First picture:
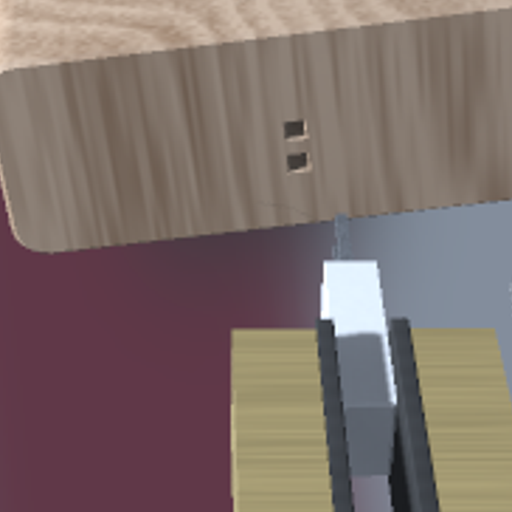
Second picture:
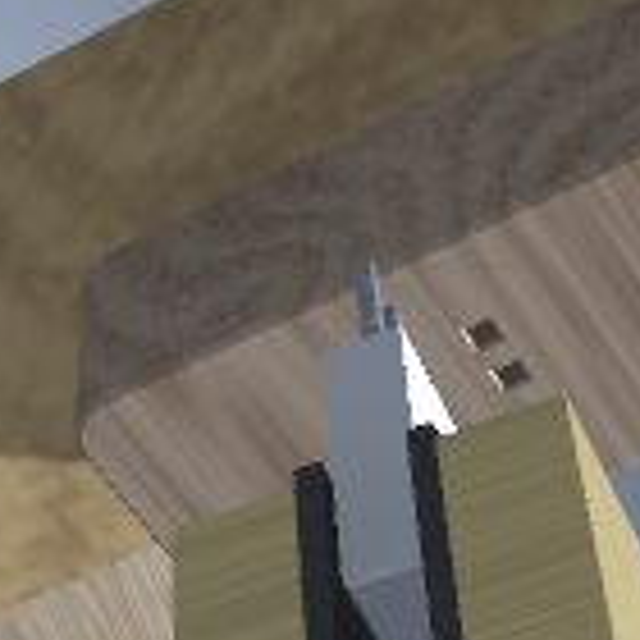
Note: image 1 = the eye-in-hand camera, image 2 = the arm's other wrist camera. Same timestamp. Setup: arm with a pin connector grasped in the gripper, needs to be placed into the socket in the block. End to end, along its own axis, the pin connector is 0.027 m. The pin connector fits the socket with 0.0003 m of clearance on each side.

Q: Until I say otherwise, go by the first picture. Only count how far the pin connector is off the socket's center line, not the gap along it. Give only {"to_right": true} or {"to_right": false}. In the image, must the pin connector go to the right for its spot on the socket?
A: {"to_right": false}
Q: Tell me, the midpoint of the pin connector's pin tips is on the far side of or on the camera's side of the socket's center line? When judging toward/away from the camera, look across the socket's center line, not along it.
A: far side
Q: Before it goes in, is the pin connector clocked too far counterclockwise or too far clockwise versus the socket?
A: clockwise
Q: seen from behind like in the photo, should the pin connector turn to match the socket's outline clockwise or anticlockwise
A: anticlockwise
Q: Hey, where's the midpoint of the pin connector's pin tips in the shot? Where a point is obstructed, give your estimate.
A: (340, 233)
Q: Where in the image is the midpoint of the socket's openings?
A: (297, 146)
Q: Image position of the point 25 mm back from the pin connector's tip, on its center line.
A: (363, 425)
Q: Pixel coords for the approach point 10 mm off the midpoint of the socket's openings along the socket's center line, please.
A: (306, 214)
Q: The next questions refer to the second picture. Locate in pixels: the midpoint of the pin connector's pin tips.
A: (376, 290)
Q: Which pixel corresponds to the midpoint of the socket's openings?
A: (497, 356)
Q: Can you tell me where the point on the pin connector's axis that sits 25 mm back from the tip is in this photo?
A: (414, 599)
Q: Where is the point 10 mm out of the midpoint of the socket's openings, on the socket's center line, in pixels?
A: (512, 471)
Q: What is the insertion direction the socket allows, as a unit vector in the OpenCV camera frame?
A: [0.03, -0.61, 0.79]
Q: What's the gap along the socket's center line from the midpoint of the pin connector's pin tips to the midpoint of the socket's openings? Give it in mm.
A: 1.6 mm
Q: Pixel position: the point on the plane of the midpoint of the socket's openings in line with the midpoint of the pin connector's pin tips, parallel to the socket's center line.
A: (375, 272)
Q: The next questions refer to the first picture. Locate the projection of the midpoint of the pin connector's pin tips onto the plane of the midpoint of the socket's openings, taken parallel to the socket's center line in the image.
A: (338, 223)
